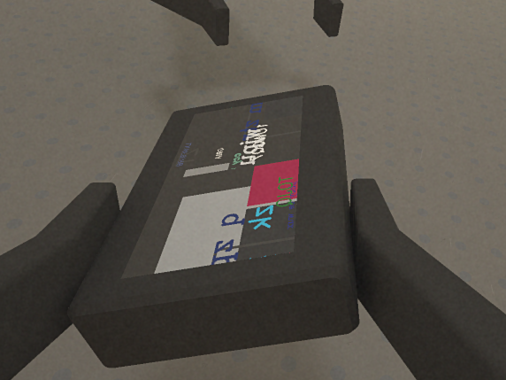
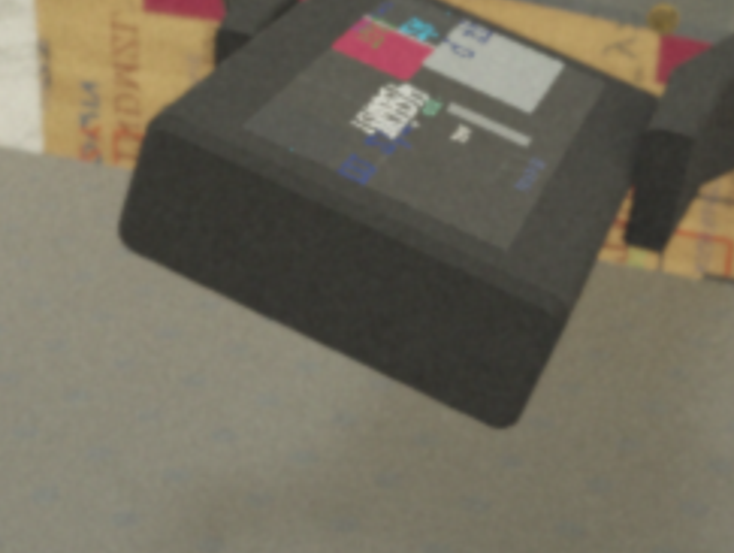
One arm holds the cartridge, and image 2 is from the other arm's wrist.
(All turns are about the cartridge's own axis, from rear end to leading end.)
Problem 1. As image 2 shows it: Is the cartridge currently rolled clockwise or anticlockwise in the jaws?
Clockwise
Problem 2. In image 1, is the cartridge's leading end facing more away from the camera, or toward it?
Away
